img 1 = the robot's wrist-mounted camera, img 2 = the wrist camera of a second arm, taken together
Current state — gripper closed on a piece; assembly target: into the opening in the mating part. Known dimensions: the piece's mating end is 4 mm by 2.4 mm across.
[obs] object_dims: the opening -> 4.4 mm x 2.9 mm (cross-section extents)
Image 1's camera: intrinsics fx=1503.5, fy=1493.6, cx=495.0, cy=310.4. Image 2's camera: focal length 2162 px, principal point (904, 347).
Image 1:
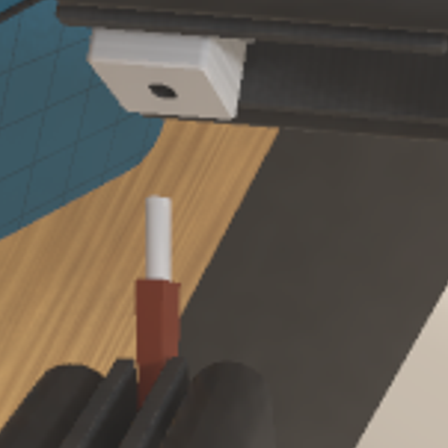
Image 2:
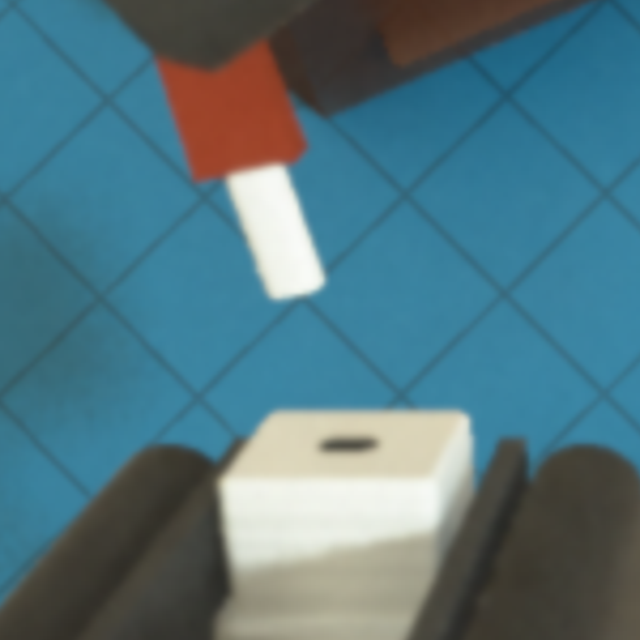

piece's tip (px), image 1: (157, 198)
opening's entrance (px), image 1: (163, 91)
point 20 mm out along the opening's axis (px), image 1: (134, 257)
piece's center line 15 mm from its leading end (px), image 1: (157, 329)
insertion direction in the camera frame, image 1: [0.10, -0.96, 0.25]
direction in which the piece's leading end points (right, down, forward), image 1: [-0.01, -1.00, 0.06]
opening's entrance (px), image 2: (348, 444)
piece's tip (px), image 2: (296, 288)
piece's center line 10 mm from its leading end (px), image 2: (249, 158)
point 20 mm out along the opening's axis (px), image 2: (322, 178)
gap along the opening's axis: 12.2 mm
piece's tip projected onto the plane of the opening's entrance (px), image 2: (312, 448)
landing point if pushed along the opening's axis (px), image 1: (174, 100)
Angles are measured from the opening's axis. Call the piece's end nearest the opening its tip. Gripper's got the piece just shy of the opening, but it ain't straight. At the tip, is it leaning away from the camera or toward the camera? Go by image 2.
Away
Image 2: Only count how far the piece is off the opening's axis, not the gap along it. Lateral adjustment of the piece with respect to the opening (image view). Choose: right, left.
Right
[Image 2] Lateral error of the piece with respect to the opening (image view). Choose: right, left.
Left
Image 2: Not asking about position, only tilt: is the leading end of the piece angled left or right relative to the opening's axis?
right
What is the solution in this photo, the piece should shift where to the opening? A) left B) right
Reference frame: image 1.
A
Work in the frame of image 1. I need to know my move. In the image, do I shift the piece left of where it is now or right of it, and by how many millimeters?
Left of it, 1.4 mm
